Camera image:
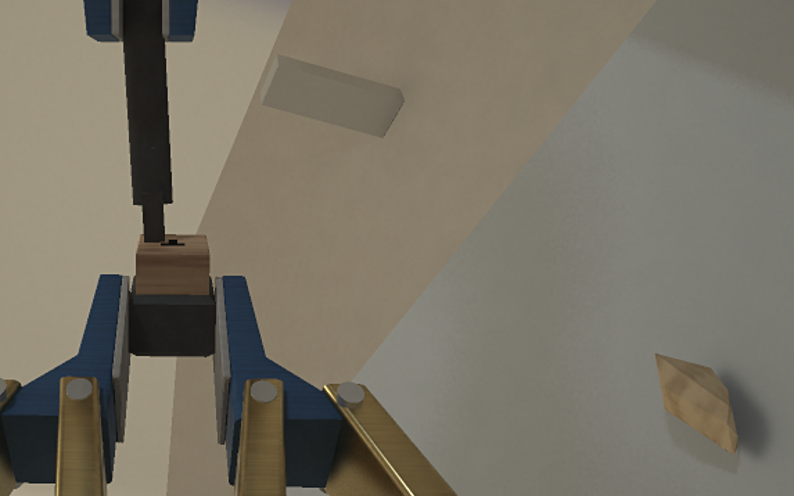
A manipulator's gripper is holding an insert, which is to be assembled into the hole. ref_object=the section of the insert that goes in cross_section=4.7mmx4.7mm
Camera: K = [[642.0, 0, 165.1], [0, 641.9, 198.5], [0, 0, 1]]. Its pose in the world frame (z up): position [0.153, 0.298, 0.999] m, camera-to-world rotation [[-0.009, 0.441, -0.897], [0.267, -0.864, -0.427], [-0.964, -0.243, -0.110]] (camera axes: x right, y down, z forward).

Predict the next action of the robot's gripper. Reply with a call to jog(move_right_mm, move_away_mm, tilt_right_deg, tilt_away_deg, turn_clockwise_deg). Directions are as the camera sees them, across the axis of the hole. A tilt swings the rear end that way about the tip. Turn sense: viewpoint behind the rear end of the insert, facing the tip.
jog(4.1, -1.5, 3, 0, 0)
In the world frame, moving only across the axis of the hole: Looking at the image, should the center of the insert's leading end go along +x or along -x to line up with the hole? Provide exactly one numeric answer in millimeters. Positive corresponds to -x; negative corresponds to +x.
-1.5
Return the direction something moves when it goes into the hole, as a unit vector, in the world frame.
[0.26, -0.93, -0.25]
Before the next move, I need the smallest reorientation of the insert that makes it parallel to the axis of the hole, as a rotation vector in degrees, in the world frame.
[-3, -1, 0]
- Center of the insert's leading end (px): (154, 239)
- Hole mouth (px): (172, 242)
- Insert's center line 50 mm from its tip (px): (142, 12)
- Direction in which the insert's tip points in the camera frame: [0.05, 0.98, 0.20]
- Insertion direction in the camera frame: [-0.01, 0.98, 0.20]
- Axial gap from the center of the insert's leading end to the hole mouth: 0.3 mm
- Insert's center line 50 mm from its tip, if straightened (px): (155, 12)
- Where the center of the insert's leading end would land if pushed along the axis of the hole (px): (154, 240)
